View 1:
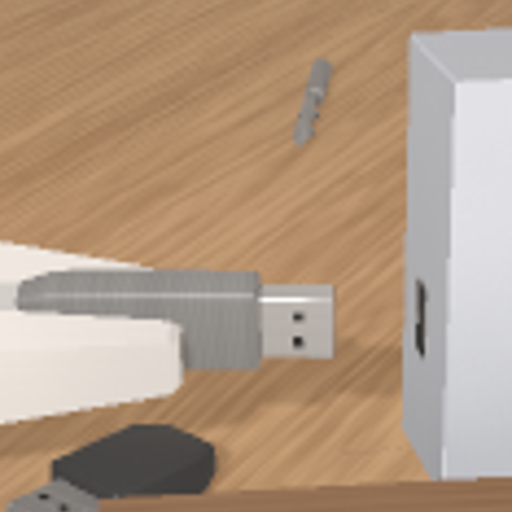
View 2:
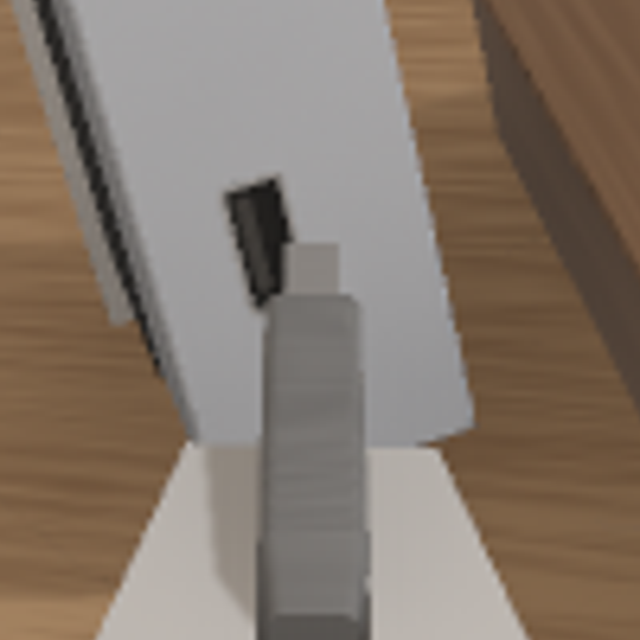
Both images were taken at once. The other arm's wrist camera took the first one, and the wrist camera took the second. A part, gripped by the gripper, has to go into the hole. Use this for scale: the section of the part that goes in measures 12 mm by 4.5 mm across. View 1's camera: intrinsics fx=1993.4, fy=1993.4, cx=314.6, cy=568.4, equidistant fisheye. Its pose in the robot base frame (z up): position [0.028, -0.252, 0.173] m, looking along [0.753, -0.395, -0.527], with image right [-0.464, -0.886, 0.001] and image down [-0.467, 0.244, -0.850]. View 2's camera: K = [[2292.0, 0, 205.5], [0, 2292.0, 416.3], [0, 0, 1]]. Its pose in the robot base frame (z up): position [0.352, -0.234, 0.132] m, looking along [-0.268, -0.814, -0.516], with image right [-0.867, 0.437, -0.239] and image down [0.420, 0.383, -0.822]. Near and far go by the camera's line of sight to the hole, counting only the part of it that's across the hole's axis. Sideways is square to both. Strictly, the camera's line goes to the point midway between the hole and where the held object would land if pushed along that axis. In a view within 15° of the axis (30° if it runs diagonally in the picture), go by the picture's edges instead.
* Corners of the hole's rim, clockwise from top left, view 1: [417, 277], [426, 289], [424, 358], [416, 346]
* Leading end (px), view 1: [334, 321]
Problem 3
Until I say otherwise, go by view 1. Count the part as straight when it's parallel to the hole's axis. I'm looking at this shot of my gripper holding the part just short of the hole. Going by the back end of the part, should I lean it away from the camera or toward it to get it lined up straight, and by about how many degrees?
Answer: Toward the camera, 13°
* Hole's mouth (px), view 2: [266, 245]
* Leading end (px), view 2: [310, 303]
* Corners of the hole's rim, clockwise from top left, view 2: [223, 193], [276, 176], [307, 295], [255, 312]
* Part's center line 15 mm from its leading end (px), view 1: [242, 320]
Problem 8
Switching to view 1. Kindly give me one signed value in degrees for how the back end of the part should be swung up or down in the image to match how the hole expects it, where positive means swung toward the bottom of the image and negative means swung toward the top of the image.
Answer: +6°
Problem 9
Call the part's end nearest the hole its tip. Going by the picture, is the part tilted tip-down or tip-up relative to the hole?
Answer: tip-down
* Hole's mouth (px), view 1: [421, 318]
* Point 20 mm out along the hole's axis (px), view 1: [302, 329]
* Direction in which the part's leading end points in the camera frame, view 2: [0.04, -0.54, 0.84]
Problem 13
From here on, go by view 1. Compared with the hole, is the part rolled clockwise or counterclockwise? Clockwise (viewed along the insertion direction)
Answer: Clockwise
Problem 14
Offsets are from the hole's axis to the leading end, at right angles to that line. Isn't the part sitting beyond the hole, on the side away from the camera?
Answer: No
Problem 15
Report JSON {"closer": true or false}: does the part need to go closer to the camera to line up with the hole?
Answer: {"closer": false}
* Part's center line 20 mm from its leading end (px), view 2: [310, 432]
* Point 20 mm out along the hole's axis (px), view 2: [319, 345]
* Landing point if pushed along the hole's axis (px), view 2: [270, 232]
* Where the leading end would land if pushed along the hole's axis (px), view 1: [422, 313]
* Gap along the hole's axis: 14.9 mm
